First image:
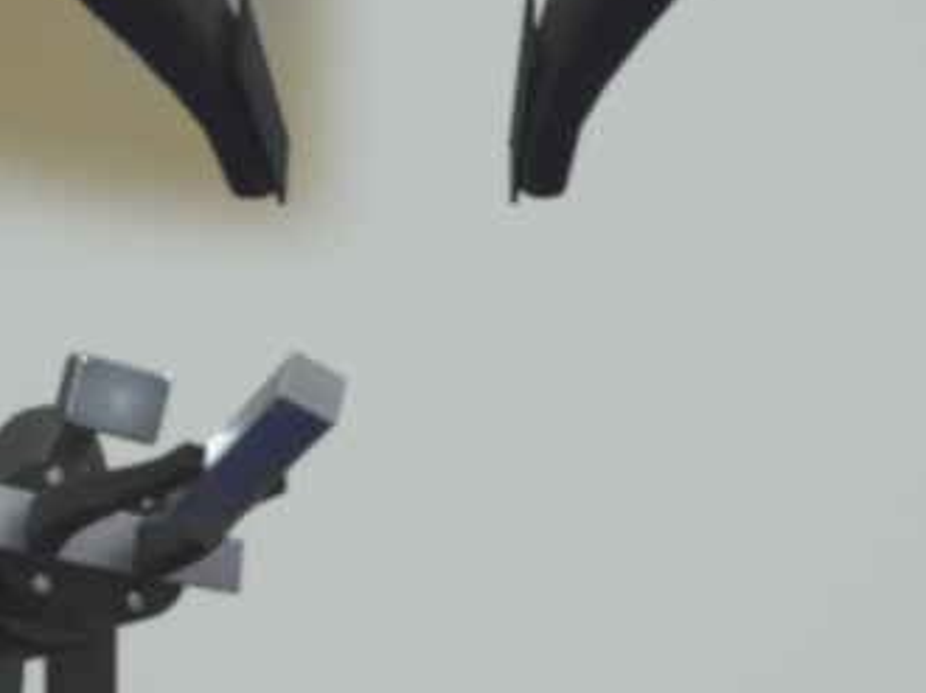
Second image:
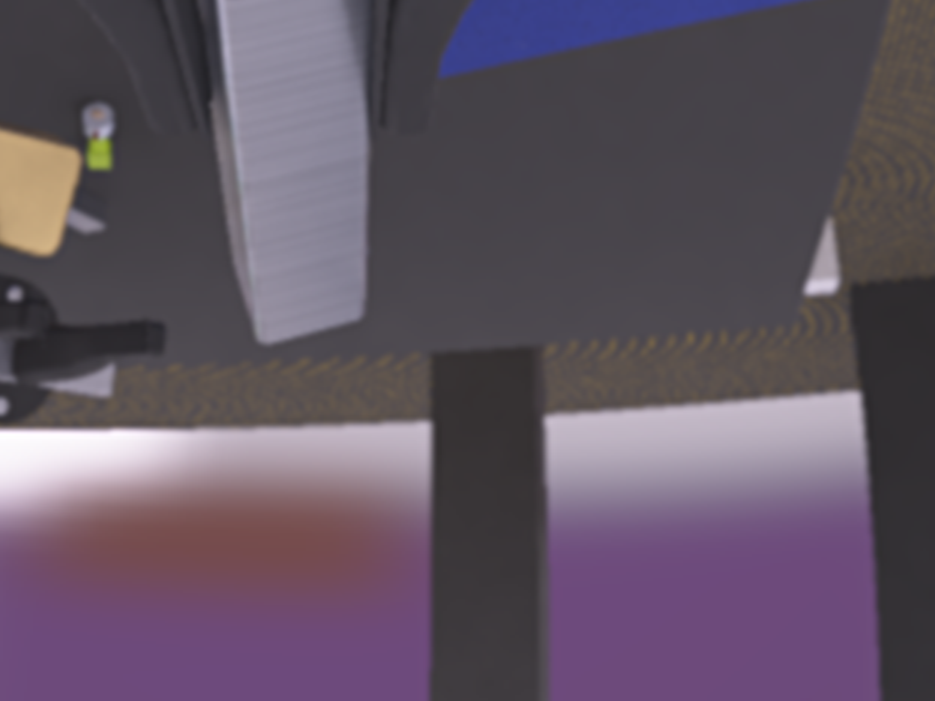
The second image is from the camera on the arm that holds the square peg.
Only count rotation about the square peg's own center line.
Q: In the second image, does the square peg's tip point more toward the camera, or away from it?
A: away
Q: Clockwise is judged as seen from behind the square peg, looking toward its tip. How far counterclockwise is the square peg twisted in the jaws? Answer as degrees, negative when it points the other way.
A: +17
